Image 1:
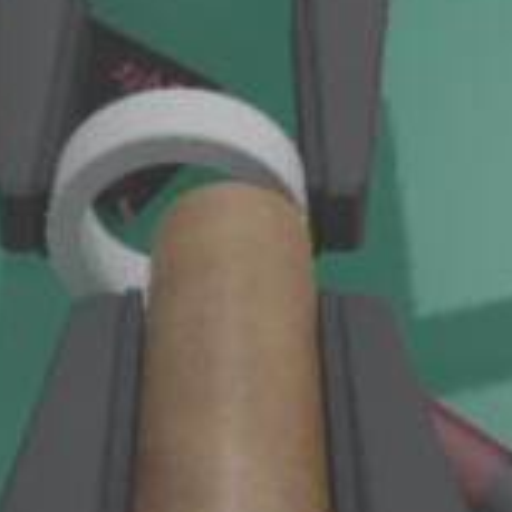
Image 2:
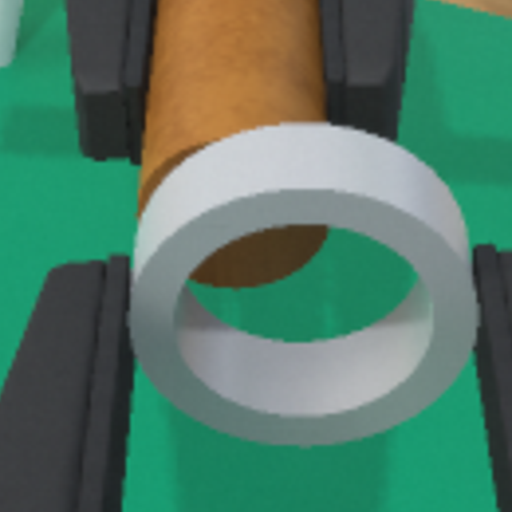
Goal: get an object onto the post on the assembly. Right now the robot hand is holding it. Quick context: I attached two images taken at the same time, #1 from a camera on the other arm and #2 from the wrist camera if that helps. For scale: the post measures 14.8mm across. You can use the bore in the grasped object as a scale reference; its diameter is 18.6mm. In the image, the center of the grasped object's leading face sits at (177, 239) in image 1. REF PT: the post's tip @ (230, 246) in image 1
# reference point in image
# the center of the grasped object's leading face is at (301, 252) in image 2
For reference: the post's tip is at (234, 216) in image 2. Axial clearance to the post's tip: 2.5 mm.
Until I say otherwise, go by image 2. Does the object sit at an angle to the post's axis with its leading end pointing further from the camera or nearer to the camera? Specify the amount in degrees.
0°

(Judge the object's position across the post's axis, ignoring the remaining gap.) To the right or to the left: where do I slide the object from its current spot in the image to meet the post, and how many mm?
To the left, 5.1 mm

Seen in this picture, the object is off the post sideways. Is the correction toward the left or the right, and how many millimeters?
Toward the left, 5.1 mm
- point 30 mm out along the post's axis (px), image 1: (230, 64)
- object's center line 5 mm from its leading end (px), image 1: (179, 205)
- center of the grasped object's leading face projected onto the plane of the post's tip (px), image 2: (300, 228)
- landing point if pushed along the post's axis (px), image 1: (176, 258)
